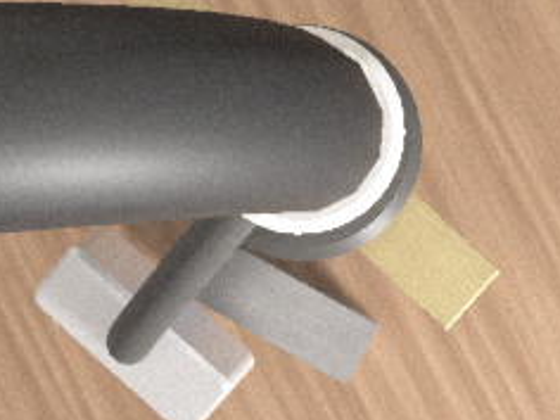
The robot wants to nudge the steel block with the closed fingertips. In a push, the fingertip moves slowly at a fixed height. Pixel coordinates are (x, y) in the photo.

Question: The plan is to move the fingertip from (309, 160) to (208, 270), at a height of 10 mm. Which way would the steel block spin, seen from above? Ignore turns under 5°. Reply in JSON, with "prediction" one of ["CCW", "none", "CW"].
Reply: {"prediction": "CCW"}
